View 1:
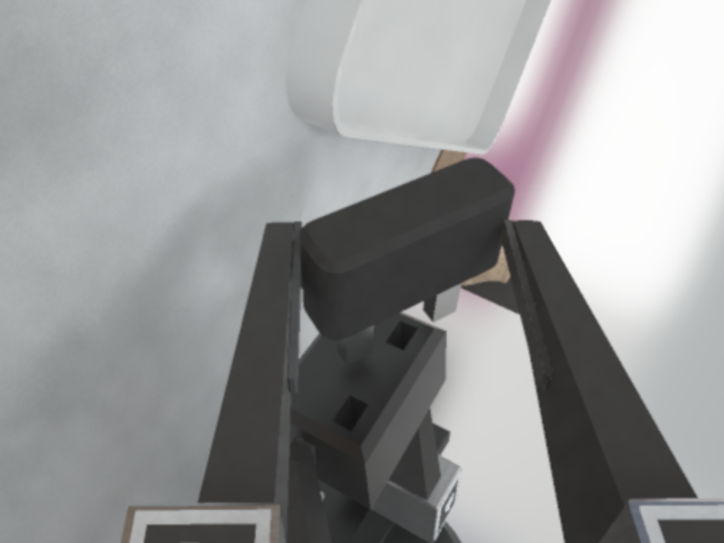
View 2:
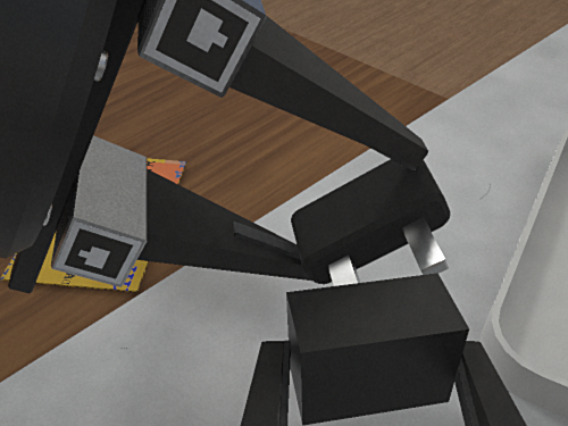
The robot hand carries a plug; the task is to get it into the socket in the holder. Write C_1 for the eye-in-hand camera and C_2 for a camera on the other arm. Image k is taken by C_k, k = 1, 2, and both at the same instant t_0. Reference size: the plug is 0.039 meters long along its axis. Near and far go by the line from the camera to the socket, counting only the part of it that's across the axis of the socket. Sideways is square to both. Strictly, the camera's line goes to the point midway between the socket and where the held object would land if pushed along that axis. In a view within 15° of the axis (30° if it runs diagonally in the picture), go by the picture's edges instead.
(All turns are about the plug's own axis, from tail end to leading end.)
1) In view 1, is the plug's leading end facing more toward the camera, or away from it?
away
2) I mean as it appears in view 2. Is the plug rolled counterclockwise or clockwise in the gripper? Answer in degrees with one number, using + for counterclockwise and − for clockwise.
-29
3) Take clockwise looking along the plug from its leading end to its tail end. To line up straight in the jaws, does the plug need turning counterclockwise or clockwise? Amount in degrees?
29° counterclockwise
